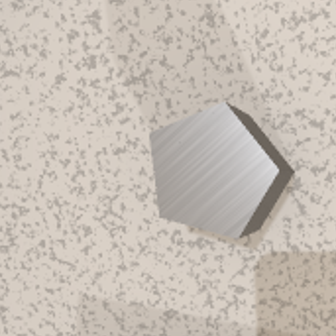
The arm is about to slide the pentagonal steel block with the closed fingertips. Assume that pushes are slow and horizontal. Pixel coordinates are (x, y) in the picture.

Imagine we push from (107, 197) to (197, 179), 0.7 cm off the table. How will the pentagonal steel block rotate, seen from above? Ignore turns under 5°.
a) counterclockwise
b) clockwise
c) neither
c
